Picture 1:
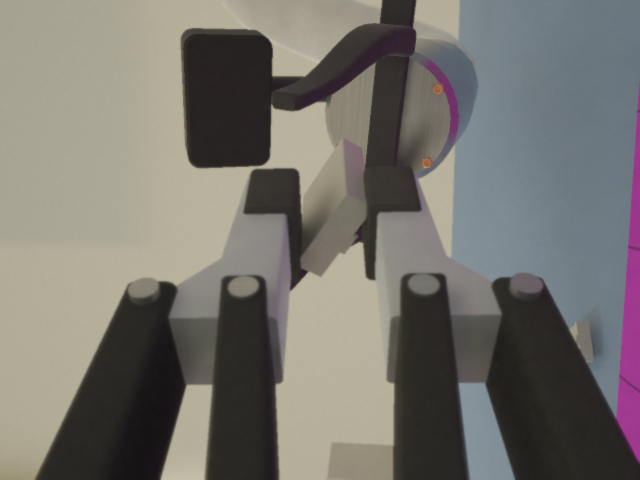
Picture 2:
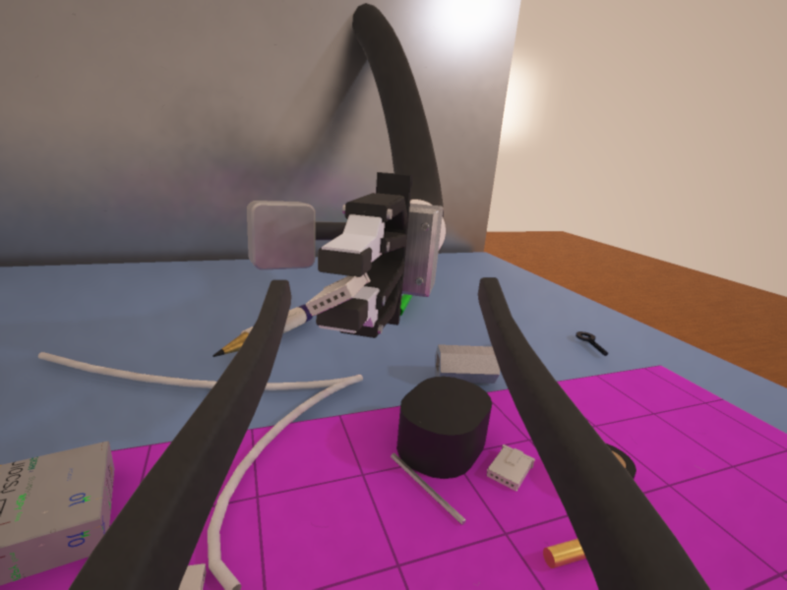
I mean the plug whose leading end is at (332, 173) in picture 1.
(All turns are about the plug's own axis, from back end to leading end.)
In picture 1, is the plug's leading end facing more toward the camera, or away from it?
Away
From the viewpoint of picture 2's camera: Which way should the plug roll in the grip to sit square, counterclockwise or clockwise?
Clockwise
